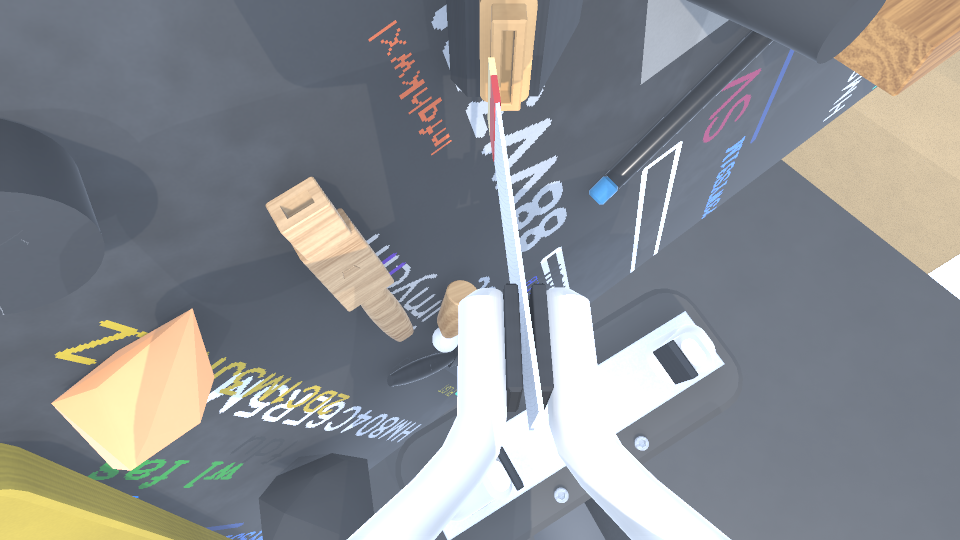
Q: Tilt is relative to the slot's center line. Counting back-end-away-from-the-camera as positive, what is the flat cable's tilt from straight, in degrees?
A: 5 degrees
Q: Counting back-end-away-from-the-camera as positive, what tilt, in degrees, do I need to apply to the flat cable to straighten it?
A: -5 degrees
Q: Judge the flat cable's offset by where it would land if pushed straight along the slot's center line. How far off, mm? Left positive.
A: 3.1 mm
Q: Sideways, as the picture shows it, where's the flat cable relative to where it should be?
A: Too far left
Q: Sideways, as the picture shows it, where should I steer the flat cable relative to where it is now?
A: Further right
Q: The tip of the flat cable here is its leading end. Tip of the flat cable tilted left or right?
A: Left
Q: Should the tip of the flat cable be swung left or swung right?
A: It should be swung right.
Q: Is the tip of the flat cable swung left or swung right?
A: It's swung left.
